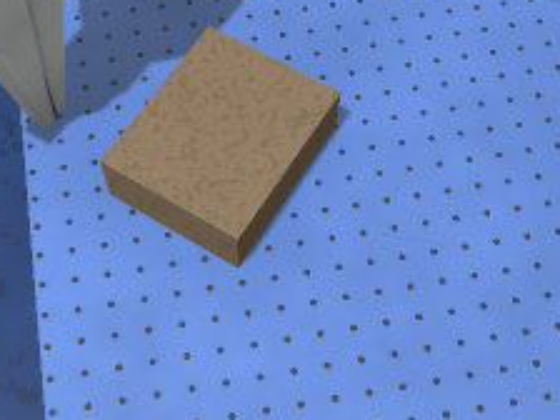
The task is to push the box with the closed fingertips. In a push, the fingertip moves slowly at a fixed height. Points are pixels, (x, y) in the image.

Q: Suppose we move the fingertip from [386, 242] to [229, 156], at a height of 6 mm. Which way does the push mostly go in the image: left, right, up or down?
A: left

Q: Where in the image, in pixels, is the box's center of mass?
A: [223, 144]

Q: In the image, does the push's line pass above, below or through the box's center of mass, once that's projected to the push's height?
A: Through it

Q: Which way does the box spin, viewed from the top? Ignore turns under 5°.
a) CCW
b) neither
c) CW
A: b
